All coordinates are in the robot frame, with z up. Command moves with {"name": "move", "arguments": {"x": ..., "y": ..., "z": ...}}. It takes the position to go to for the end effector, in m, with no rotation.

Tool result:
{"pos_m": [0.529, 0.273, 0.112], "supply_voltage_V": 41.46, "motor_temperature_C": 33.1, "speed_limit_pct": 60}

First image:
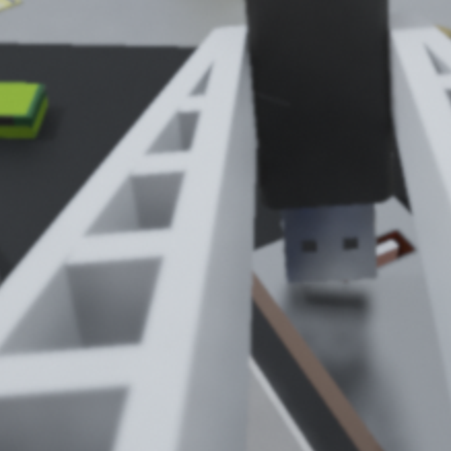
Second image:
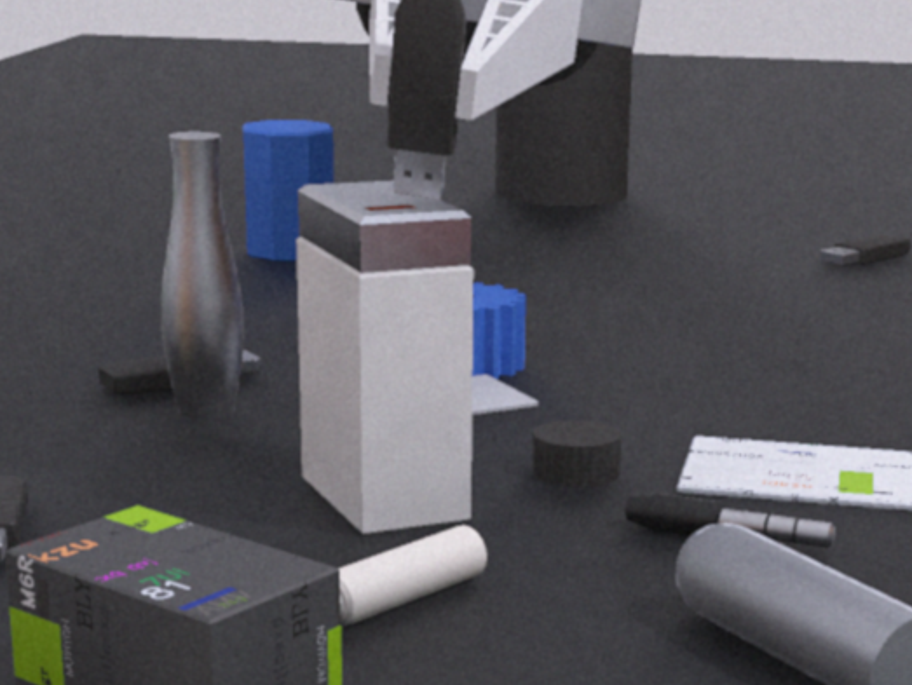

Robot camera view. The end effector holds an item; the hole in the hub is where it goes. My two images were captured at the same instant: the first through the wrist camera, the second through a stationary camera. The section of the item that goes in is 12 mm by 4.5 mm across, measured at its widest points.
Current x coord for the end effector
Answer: 0.529
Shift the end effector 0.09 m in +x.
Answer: {"name": "move", "arguments": {"x": 0.619, "y": 0.273, "z": 0.112}}
